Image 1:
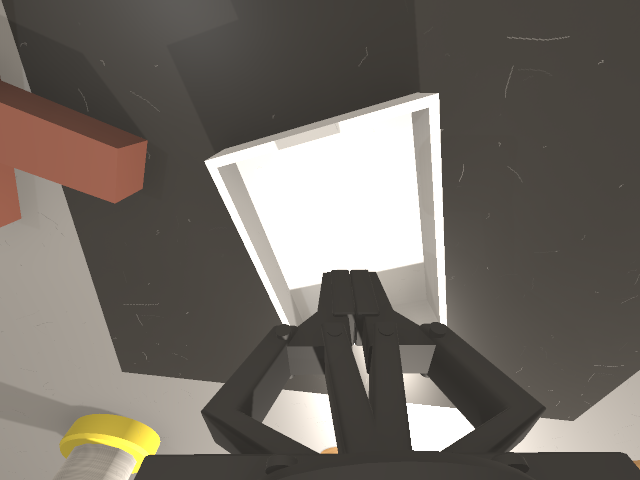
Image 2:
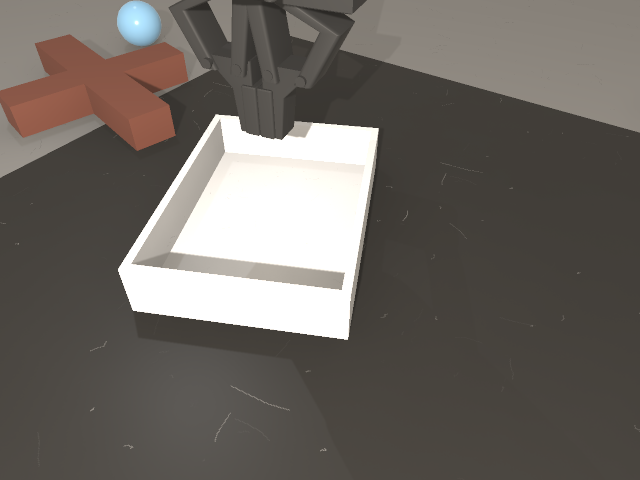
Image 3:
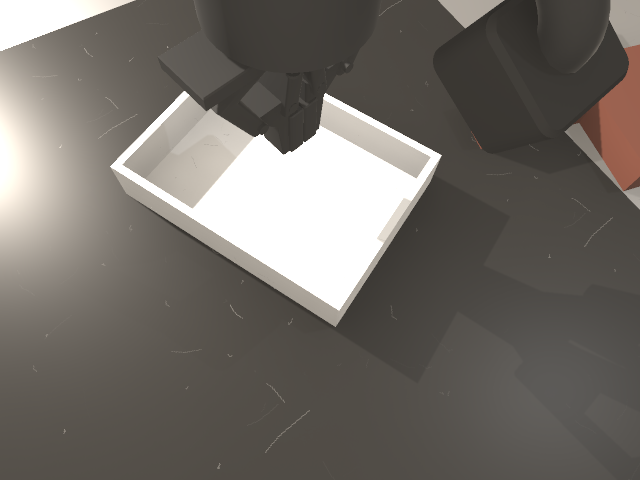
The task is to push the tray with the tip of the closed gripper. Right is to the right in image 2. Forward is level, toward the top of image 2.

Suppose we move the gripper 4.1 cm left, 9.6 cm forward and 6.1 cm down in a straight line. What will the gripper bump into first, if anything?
The tray
